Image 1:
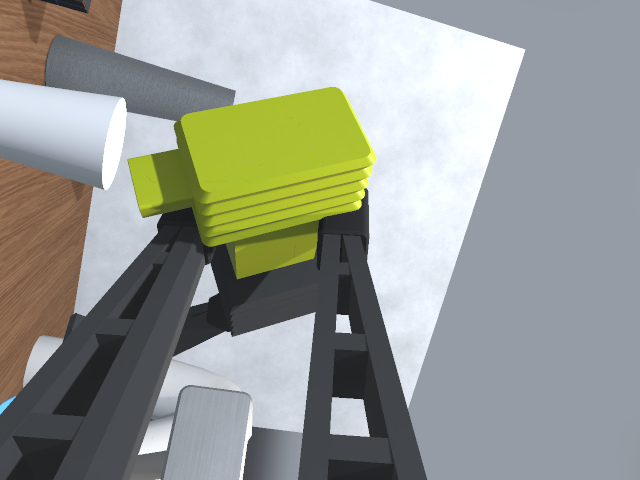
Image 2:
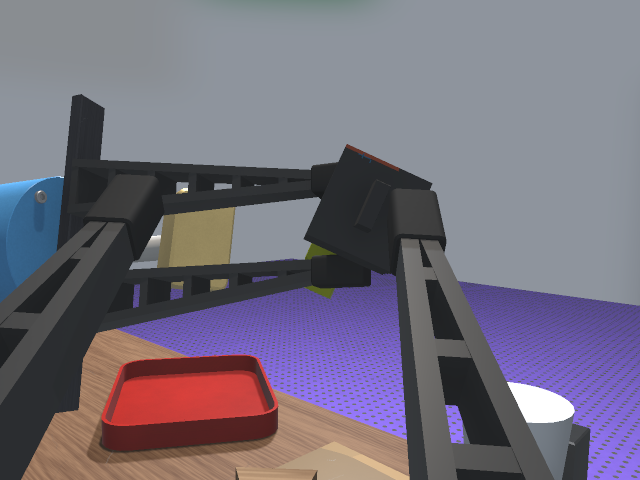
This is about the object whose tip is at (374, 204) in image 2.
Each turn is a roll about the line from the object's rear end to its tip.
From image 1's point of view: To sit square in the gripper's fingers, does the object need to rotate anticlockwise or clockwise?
Clockwise
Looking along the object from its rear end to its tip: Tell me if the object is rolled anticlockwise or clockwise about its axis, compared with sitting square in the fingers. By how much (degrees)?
Anticlockwise, 24°
